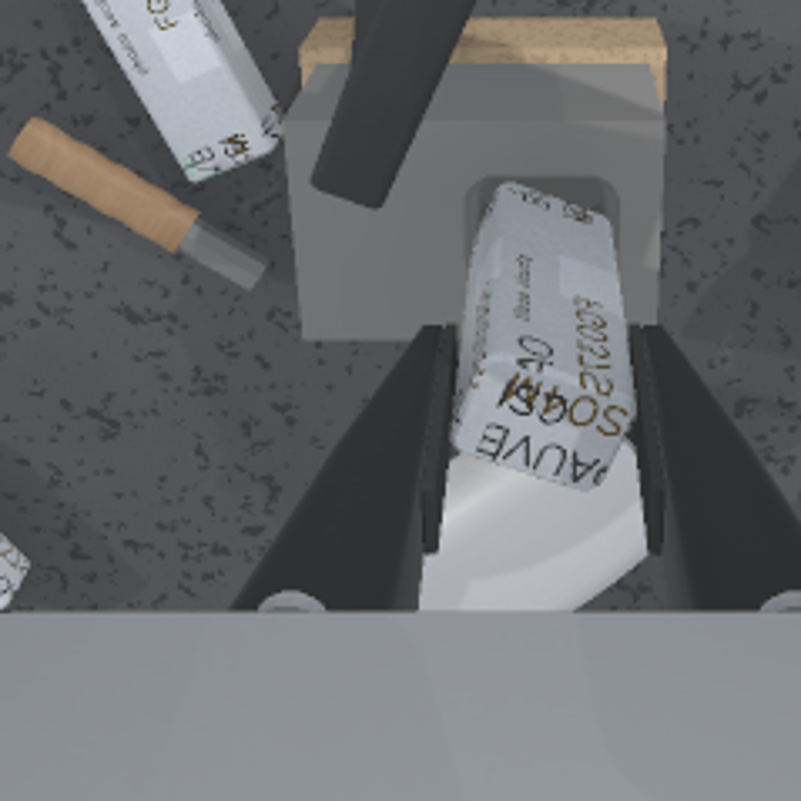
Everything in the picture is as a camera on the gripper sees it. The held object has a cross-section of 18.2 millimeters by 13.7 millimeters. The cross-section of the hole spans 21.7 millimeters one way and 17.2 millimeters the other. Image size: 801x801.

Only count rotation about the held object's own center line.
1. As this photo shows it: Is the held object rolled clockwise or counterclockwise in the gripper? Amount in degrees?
clockwise, 22°
